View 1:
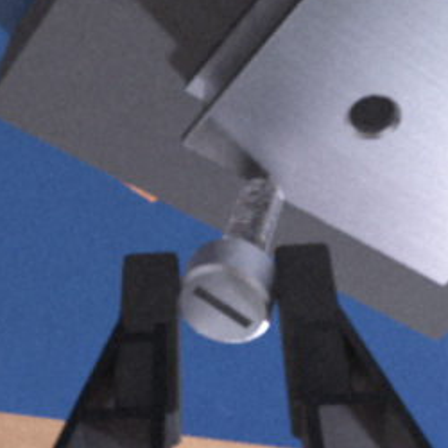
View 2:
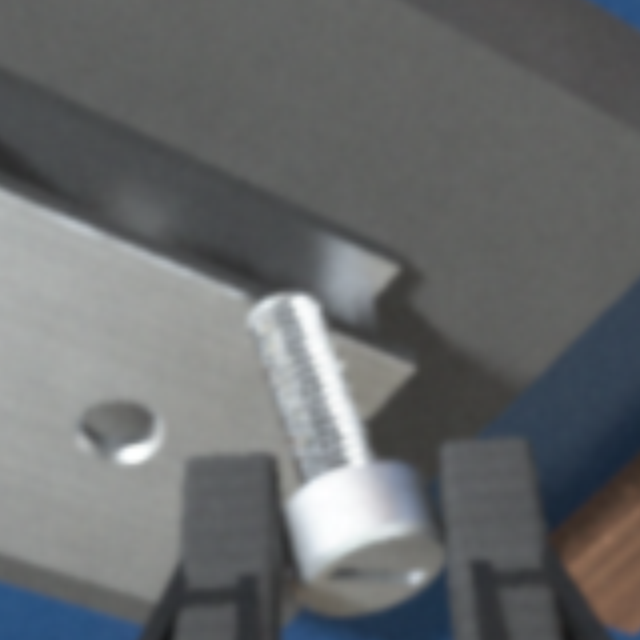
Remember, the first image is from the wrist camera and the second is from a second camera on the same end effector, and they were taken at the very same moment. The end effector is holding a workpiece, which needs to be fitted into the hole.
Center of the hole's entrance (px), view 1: [372, 117]
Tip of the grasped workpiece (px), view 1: [262, 195]
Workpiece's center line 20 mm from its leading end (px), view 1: [239, 260]
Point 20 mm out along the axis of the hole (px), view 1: [386, 193]
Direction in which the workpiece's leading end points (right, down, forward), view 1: [0.20, -0.47, 0.86]
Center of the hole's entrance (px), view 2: [119, 431]
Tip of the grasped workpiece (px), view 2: [283, 316]
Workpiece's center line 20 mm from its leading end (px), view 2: [338, 470]
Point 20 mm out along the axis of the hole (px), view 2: [115, 576]
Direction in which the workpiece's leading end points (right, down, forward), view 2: [-0.31, -0.73, 0.61]
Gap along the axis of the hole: 0.0011 m
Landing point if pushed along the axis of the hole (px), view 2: [282, 309]
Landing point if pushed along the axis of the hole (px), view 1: [262, 192]
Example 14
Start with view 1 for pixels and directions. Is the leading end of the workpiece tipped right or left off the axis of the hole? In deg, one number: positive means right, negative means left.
11
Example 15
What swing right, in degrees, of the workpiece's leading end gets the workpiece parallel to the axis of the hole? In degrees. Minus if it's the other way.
-11
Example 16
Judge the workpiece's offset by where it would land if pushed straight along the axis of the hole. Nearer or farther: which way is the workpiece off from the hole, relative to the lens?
Farther
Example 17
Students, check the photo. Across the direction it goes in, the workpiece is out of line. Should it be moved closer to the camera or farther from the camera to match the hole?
Closer
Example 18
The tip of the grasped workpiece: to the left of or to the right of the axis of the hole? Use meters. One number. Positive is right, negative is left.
-0.0209
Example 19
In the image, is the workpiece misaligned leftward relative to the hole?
Yes
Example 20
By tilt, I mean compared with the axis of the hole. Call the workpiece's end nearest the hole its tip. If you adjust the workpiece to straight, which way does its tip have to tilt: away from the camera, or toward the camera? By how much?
Toward the camera, 10 degrees
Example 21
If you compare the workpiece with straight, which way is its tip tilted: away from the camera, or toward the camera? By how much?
Away from the camera, 10 degrees
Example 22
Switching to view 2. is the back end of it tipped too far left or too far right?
right
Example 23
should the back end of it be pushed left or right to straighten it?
left
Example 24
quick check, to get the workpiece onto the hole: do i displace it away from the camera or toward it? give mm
away from the camera, 18.2 mm
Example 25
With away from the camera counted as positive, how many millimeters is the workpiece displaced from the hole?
-18.2 mm
